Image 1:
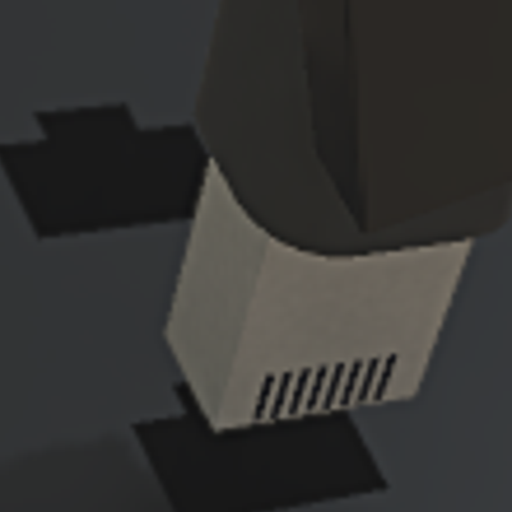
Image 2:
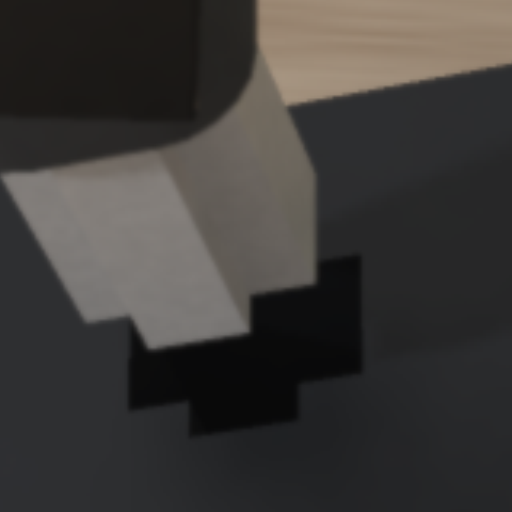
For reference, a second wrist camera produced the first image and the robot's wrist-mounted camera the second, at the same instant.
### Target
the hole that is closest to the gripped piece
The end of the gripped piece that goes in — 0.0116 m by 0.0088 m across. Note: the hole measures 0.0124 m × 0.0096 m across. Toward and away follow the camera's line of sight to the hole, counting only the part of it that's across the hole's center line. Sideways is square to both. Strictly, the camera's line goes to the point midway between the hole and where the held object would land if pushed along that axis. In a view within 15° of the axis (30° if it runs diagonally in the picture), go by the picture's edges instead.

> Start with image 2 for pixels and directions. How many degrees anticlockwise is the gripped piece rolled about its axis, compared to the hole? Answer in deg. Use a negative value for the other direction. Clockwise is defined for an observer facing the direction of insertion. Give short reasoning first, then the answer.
Across its tip, its midline runs from [89, 270] to [316, 230]
Matched to the hole, that would run from [89, 270] to [316, 230]
So it's rolled about 0°
=> 0
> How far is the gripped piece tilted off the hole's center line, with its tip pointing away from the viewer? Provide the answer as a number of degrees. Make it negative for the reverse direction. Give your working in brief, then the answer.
Tip at [202, 250]
10 mm back along its center line: [137, 123]
If it were straight, that would be at [138, 123]
The difference has a component of 0.0 px away from the viewer
At about 16.17 px/mm, that's 0.0 / 16.17 = 0.0 mm
Its top leans asin(0.0 / 10) = 0° that way
=> 0
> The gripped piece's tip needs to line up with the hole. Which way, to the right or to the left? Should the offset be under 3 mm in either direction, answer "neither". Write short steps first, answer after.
Tip at [202, 250], hole at [244, 332]
Gap along the axis ≈ 7.1 mm
Pushed straight in, it lands at [243, 332]
Its miss has a component of 1.1 px to the left
Scale that way ≈ 19.69 px/mm
Offset = 1.1 / 19.69 = 0.1 mm
=> neither
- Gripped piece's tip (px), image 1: [290, 369]
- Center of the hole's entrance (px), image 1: [261, 456]
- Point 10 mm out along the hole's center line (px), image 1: [300, 331]
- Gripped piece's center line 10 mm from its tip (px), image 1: [332, 234]
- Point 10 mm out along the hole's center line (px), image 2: [185, 215]
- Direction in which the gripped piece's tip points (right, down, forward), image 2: [0.29, 0.45, 0.85]
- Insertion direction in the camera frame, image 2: [0.29, 0.45, 0.85]
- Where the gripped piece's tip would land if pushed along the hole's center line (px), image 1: [262, 456]
